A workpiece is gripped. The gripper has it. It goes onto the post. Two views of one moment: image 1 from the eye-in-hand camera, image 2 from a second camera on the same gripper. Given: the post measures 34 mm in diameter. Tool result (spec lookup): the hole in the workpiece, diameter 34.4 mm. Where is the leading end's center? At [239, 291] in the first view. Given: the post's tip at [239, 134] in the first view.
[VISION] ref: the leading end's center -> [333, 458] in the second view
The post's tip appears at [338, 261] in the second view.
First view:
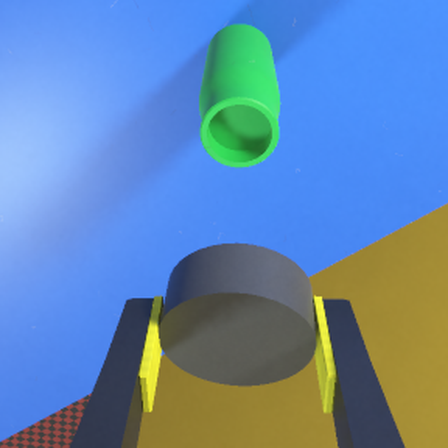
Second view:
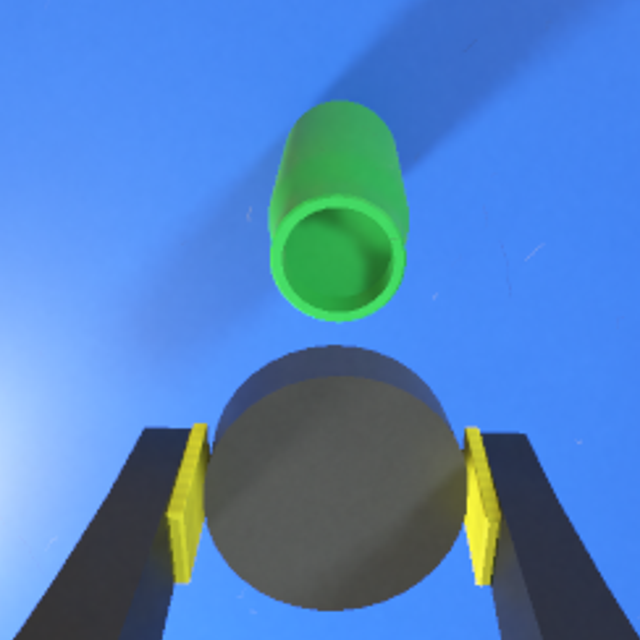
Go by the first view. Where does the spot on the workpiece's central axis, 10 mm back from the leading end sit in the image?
[237, 327]
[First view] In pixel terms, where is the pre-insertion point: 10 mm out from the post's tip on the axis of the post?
[239, 146]
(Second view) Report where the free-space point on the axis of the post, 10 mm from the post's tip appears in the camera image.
[338, 276]
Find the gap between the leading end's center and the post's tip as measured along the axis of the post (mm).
85.5
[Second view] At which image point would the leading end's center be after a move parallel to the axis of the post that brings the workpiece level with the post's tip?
[338, 261]
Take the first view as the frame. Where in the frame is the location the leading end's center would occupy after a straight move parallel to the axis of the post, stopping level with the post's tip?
[239, 134]
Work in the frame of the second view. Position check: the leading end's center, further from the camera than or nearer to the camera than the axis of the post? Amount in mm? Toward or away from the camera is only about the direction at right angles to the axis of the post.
0.0 mm
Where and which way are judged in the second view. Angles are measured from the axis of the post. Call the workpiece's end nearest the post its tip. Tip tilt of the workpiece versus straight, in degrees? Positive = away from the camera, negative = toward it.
+9°
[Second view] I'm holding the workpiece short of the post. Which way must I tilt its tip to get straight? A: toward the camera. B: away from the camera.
A
